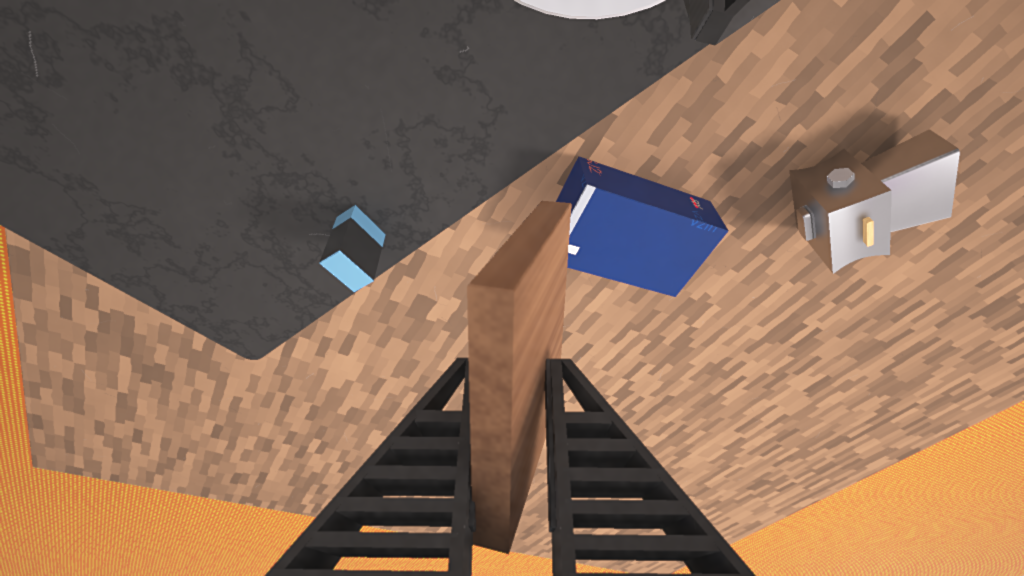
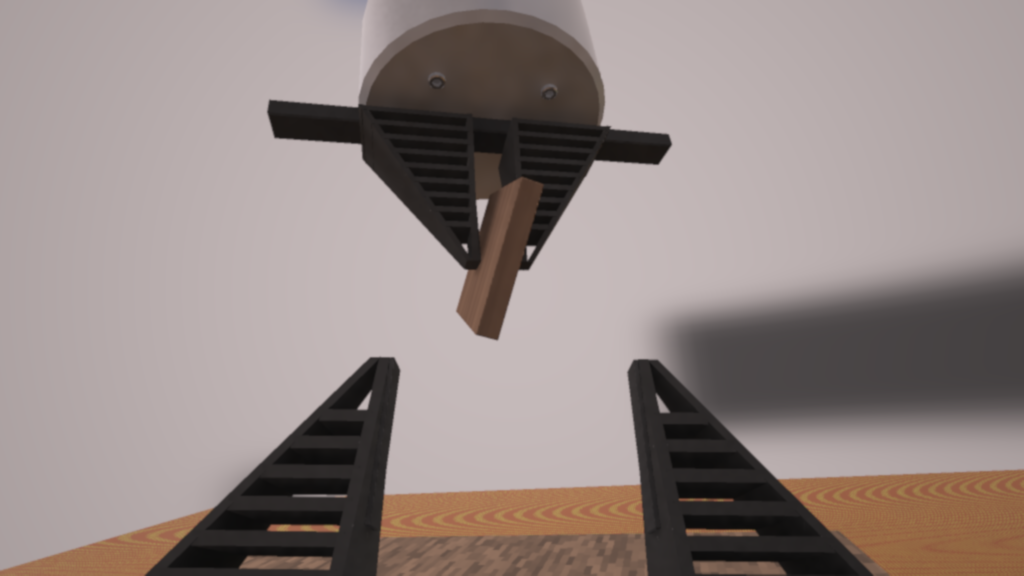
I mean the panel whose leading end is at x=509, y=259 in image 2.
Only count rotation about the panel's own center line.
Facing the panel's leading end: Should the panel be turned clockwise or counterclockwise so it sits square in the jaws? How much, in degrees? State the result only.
15 degrees counterclockwise
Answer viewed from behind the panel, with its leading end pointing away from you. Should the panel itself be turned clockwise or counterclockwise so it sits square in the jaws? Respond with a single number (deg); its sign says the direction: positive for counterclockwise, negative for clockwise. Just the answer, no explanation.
-15
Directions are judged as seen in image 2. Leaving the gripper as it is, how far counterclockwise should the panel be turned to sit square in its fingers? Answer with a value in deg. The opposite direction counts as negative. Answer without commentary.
+15
